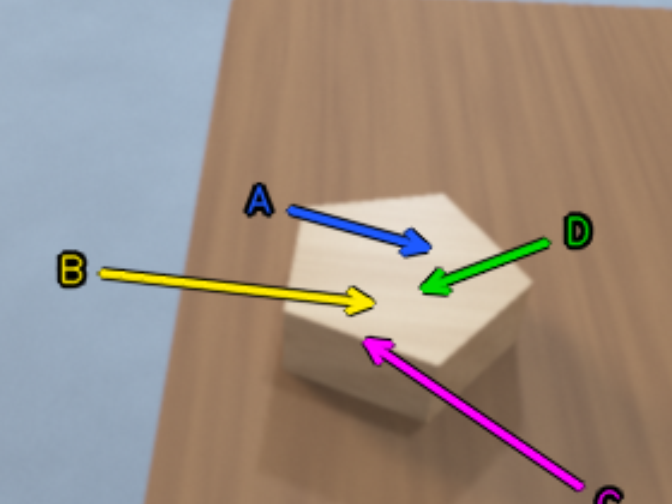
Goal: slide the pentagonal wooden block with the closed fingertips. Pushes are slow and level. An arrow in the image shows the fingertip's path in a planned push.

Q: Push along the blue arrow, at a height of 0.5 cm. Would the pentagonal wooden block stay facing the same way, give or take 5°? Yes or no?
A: No
